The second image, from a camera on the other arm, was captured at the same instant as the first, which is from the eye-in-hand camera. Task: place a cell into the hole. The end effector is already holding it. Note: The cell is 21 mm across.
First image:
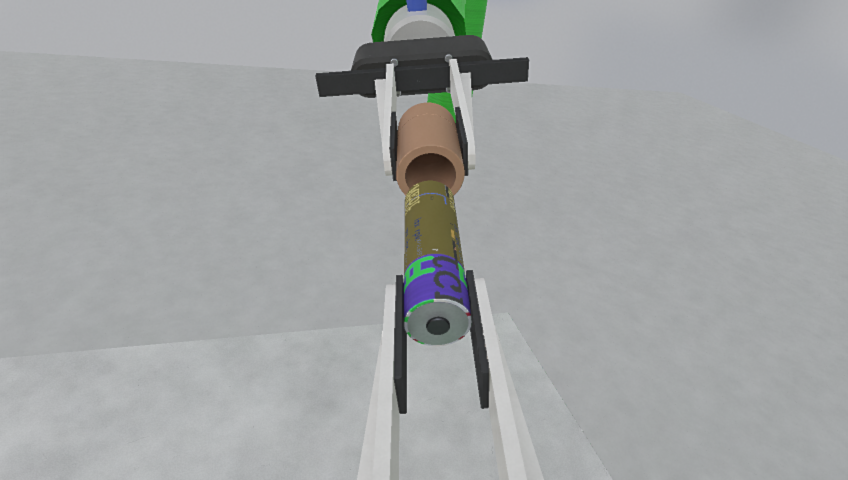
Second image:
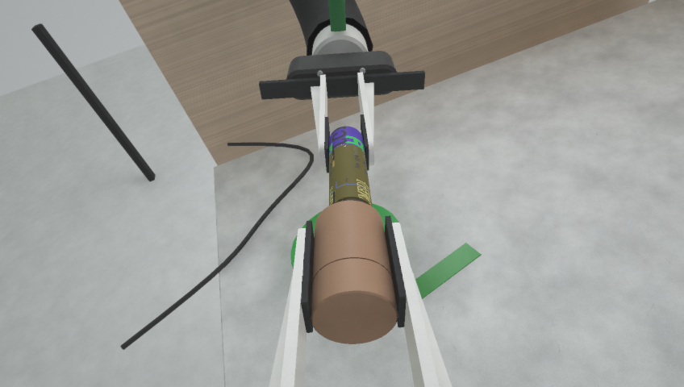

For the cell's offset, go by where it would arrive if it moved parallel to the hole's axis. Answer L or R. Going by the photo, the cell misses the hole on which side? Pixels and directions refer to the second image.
R

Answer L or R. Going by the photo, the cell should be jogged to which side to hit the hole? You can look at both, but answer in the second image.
L

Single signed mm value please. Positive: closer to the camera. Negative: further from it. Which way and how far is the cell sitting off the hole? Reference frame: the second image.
-4.6
